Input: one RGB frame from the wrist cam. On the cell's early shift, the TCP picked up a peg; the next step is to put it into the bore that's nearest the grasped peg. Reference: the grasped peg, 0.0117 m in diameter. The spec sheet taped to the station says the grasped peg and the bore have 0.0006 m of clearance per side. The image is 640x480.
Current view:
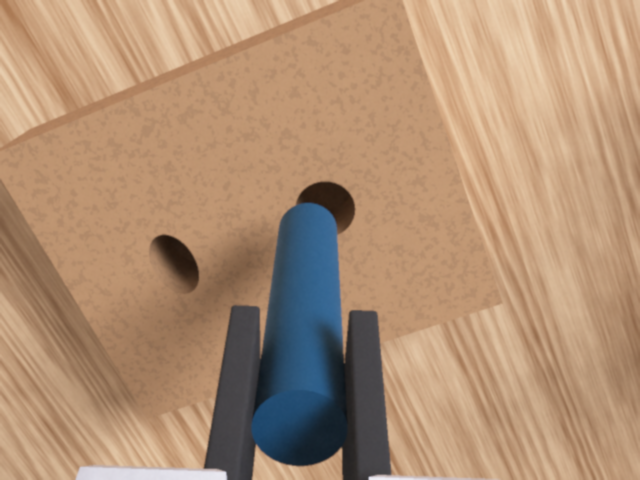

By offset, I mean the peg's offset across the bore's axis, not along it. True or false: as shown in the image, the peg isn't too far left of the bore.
False
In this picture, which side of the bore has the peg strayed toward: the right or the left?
It has strayed toward the left.
